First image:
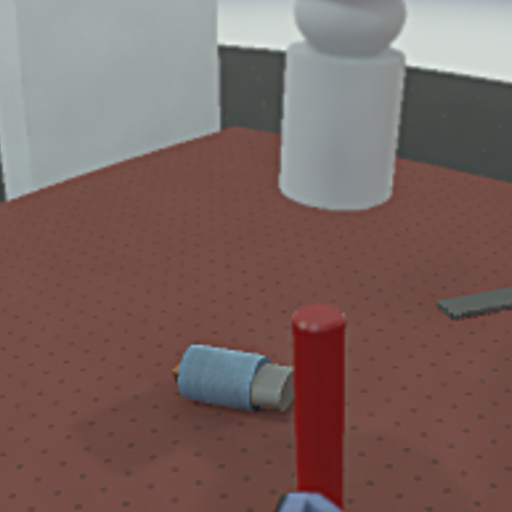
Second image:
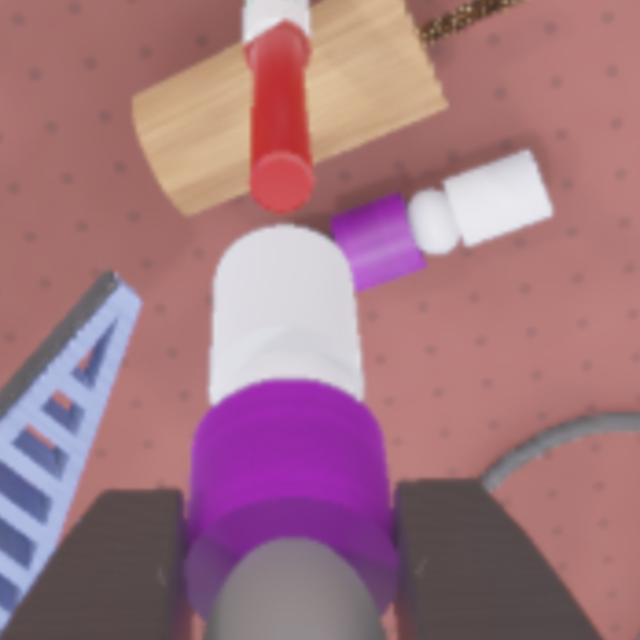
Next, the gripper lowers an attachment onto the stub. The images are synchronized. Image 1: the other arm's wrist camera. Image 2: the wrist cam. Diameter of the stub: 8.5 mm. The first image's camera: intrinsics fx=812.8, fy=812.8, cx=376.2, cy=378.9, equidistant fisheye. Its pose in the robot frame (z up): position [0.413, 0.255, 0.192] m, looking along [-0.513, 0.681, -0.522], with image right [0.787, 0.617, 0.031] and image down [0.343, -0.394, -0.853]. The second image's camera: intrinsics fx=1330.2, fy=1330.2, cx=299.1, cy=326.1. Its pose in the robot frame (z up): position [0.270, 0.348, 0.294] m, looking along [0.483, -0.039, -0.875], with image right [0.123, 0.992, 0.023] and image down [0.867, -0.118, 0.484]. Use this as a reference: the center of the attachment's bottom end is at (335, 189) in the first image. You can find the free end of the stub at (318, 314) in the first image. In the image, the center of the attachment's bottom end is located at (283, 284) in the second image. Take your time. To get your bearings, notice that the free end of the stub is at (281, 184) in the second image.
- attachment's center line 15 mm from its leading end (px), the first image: (343, 89)
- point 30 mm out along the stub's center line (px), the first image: (319, 128)
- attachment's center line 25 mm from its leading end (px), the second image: (287, 414)
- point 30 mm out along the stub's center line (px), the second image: (284, 290)
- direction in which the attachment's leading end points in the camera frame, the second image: [-0.02, -0.56, 0.83]
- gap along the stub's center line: 22 mm
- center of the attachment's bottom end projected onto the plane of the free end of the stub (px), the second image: (281, 209)
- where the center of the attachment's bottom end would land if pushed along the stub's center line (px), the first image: (334, 322)
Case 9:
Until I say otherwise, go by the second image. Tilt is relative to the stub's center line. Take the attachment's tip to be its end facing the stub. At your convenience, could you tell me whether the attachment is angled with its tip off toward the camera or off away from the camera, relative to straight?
Toward
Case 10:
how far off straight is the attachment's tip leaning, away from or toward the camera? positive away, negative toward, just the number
-5°
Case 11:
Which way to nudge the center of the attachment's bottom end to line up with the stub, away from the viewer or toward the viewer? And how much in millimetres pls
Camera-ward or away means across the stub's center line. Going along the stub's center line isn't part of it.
4 mm toward
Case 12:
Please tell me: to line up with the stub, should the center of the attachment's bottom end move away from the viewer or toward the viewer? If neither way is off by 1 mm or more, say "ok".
toward
